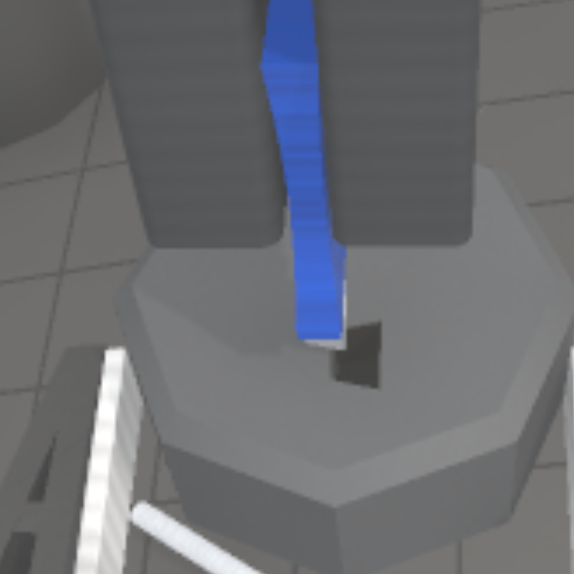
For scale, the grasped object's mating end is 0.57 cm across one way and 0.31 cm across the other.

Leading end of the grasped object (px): (326, 323)
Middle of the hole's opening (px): (355, 354)
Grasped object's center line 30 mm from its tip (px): (299, 55)
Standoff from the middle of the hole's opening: 1.5 mm
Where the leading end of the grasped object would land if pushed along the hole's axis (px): (327, 333)
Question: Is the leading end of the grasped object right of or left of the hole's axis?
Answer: Left
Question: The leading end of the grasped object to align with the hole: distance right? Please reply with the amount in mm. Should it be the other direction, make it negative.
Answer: +2.1
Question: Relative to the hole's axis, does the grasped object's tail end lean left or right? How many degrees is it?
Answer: 0°
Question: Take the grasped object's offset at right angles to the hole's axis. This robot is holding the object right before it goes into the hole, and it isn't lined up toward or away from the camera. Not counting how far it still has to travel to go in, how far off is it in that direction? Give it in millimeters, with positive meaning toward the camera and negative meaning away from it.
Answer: -2.4 mm
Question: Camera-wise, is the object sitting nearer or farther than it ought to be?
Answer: farther
